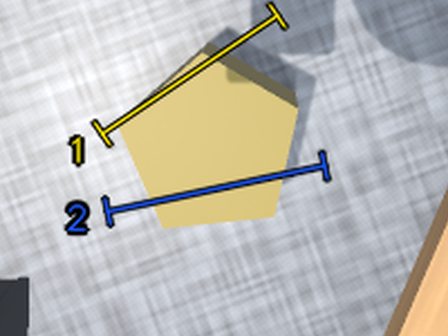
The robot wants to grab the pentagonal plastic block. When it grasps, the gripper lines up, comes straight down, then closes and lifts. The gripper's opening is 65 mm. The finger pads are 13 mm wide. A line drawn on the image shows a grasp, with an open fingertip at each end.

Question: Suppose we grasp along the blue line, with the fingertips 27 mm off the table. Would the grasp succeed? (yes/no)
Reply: yes
